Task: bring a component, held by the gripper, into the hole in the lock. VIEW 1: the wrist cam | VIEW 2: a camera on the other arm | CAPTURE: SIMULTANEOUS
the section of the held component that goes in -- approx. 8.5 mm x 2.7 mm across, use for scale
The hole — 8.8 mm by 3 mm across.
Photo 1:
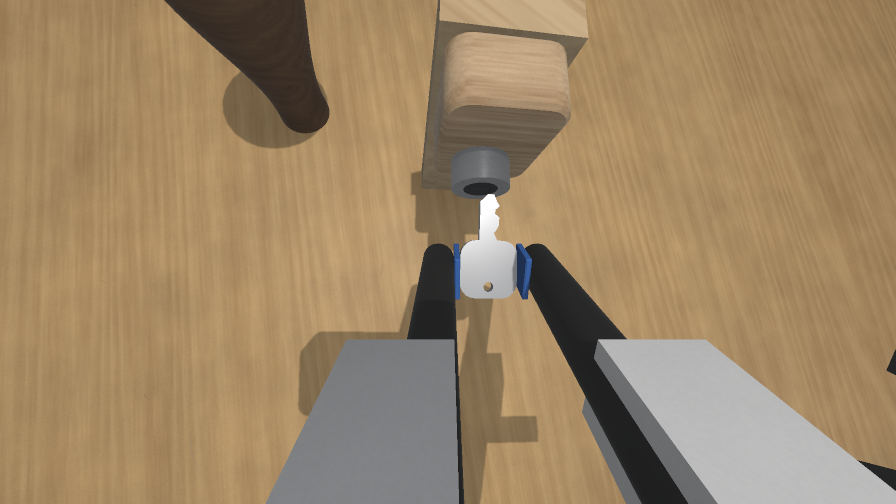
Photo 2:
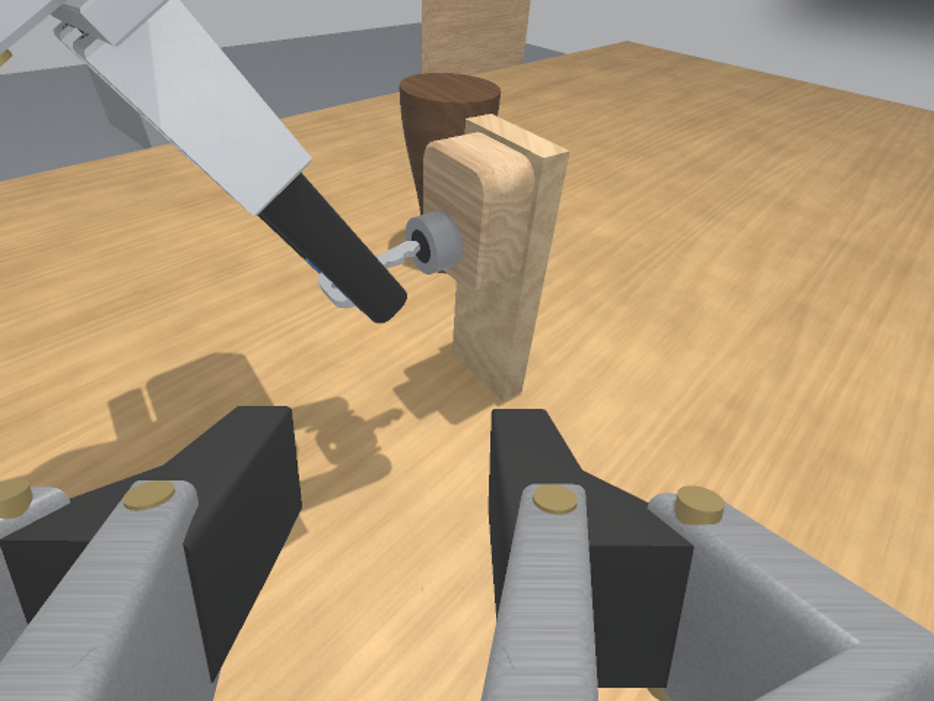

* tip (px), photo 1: (490, 194)
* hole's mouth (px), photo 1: (480, 189)
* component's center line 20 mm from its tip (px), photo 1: (488, 243)
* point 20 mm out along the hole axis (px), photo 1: (481, 235)
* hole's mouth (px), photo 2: (420, 246)
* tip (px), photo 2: (418, 245)
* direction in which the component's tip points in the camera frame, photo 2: [0.79, -0.51, 0.33]
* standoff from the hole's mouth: 4 mm
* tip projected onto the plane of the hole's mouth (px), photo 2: (425, 242)
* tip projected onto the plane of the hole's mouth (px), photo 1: (490, 186)
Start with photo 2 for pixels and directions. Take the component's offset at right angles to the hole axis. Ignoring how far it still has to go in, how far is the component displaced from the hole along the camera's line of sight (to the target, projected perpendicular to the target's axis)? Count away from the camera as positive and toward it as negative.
-5 mm
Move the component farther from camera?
Yes
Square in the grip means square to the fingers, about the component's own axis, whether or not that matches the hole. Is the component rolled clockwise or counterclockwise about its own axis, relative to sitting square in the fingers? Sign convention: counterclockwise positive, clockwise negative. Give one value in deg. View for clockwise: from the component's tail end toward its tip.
-6
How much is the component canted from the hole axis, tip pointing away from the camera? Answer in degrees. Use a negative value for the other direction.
-7
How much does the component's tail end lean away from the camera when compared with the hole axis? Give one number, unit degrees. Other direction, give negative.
7
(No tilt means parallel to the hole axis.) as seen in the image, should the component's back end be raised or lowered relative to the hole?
it should be raised.
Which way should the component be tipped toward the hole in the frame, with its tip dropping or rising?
dropping
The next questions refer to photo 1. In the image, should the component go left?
Yes
